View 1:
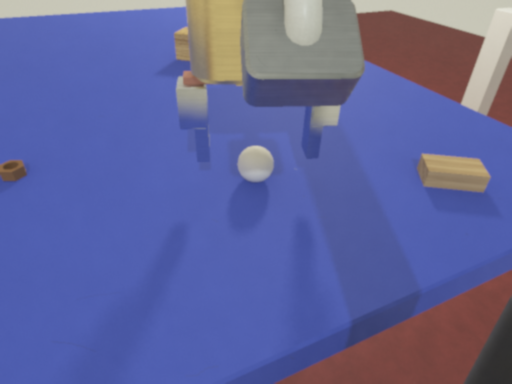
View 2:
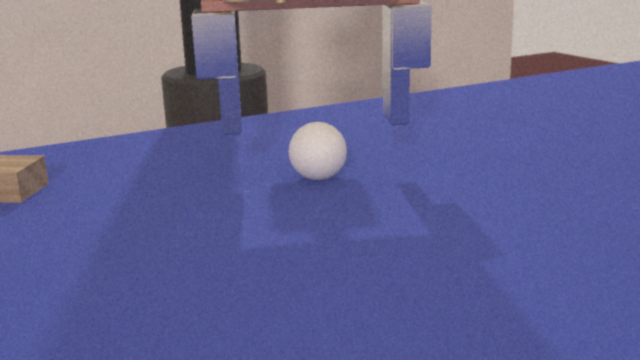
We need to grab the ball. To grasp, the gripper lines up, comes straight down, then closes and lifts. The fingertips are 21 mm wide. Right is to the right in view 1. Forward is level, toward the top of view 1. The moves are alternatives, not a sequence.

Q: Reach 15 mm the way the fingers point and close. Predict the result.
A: It's held firmly, and lifts cleanly.

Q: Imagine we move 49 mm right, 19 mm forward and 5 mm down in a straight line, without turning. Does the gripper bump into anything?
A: Yes.

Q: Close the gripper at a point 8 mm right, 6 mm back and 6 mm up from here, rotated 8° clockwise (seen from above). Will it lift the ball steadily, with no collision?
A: No

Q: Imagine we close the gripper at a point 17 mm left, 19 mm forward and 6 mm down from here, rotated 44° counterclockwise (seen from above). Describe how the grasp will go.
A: It slips out as the fingers close.

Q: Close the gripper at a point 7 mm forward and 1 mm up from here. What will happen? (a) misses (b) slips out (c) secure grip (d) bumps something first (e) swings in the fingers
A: b

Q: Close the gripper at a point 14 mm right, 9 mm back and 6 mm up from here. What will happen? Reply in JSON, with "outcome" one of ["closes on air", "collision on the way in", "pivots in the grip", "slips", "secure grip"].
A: {"outcome": "closes on air"}

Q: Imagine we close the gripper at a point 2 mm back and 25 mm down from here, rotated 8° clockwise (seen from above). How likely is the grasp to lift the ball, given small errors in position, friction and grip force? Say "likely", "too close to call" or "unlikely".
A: likely

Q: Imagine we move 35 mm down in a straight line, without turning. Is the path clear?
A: No
